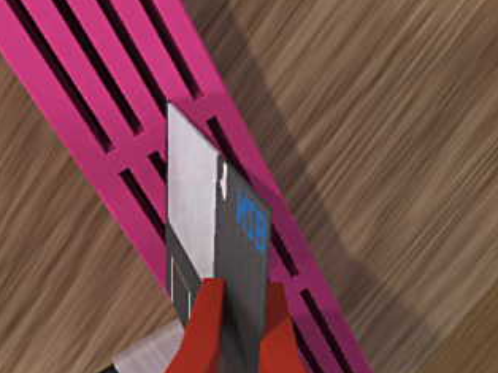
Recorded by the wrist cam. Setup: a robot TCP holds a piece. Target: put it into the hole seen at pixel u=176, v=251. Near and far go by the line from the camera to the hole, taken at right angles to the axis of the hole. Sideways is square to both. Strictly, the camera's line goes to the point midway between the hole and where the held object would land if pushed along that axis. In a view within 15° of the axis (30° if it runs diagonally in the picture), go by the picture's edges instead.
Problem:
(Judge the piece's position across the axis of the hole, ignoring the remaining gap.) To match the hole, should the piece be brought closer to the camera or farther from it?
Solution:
Farther
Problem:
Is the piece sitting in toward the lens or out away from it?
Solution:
in
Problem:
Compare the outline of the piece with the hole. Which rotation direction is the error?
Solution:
Clockwise
